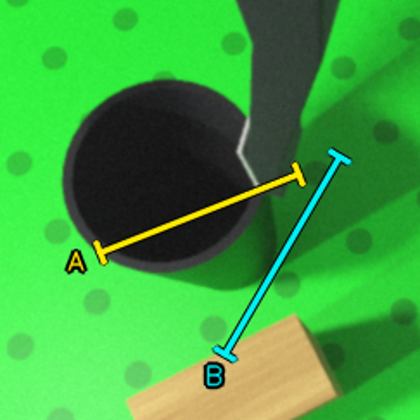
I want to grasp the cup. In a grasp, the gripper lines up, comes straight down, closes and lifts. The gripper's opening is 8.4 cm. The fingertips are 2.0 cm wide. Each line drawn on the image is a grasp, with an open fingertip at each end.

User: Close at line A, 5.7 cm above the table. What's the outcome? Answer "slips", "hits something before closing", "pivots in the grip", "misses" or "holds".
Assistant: holds
